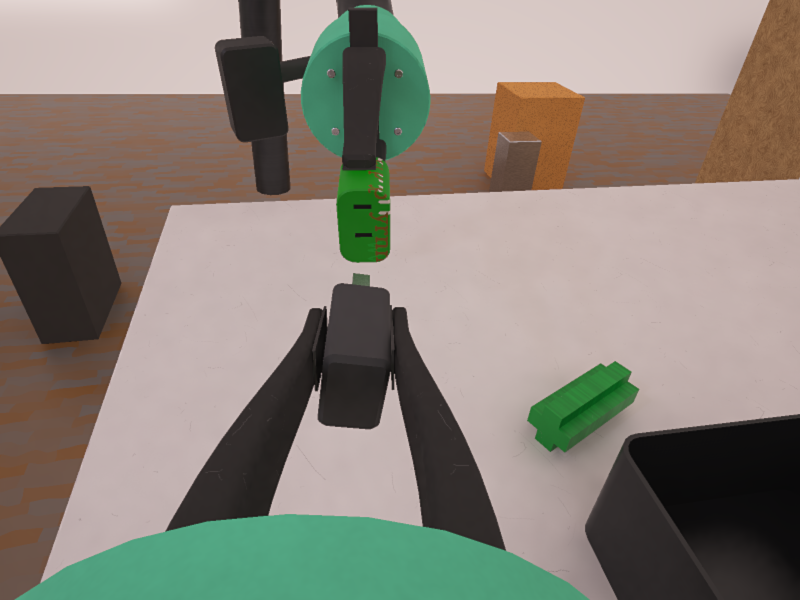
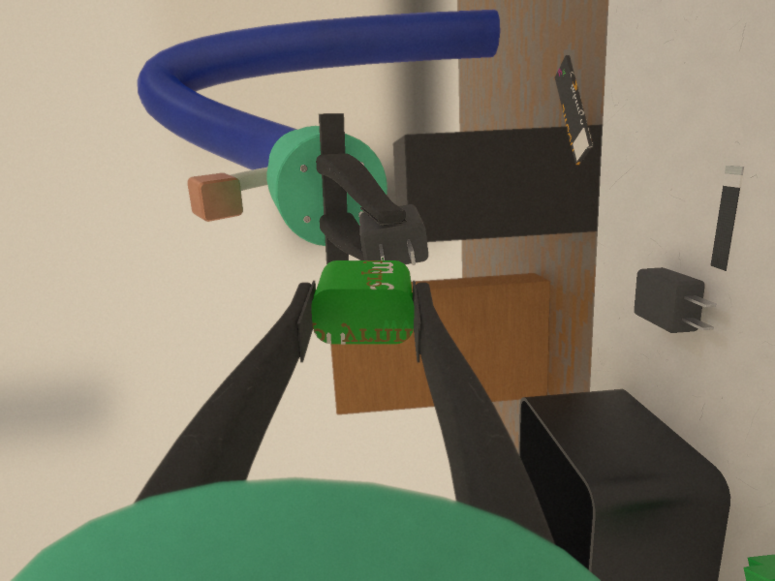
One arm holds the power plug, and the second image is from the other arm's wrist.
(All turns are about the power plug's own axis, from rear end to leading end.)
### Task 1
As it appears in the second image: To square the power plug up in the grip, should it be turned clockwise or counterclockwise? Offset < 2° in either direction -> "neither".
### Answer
Clockwise
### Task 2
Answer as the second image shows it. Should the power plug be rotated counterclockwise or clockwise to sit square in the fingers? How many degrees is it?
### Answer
9° clockwise
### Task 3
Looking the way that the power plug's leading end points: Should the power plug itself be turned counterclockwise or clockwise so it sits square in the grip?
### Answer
Counterclockwise
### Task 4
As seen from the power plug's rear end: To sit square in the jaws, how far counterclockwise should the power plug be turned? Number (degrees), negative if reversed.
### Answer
9
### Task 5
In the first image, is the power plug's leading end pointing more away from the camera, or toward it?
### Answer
Away
